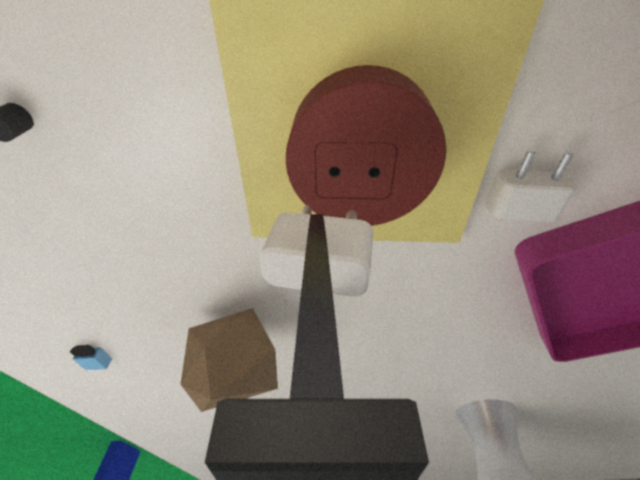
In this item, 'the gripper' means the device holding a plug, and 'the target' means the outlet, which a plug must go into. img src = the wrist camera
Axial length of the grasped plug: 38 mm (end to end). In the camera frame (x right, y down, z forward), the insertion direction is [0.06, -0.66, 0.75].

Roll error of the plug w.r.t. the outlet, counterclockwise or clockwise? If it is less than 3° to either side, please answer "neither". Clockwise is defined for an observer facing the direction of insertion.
neither

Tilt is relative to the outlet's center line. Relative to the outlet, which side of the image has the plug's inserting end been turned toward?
Right

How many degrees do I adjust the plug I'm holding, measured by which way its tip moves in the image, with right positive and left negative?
-7°

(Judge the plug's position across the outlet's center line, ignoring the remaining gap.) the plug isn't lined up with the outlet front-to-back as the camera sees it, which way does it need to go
forward, toward the camera

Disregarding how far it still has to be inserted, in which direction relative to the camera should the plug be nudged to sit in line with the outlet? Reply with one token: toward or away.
toward

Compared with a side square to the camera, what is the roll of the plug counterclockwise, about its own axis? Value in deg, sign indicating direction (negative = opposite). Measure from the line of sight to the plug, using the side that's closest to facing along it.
+10

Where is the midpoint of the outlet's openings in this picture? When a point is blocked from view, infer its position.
(354, 172)

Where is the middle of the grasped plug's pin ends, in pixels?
(329, 211)

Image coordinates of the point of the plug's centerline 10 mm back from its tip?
(326, 225)

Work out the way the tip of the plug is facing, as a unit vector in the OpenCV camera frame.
[0.18, -0.64, 0.75]

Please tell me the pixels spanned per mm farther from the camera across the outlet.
1.8

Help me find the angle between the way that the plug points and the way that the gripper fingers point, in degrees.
10

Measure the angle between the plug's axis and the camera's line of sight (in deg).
36

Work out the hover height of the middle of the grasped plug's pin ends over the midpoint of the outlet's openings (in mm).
27.9

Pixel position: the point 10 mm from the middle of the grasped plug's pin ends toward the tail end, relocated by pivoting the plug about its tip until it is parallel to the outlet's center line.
(329, 225)

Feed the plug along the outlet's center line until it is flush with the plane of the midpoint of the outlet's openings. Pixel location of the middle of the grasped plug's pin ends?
(331, 177)
